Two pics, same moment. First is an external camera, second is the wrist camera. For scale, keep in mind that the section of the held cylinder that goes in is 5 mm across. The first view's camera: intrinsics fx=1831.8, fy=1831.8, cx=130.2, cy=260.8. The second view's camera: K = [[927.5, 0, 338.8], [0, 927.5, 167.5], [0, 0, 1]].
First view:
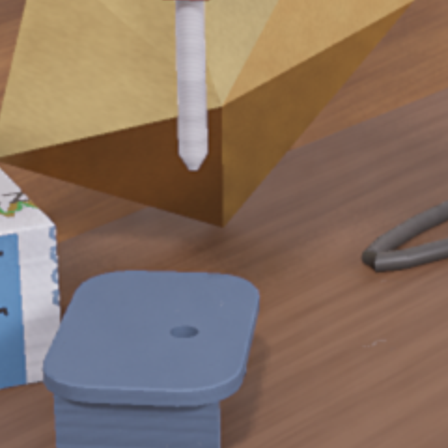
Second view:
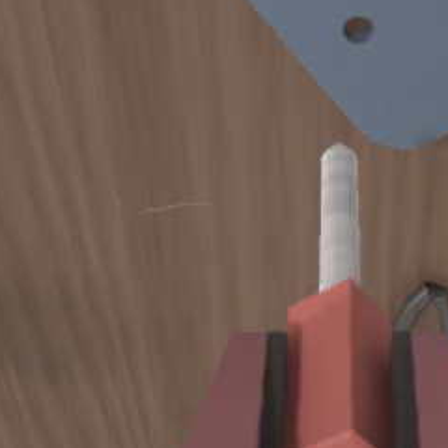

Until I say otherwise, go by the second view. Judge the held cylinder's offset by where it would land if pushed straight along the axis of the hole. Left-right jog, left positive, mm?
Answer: -3.4 mm

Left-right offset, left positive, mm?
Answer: 3.4 mm
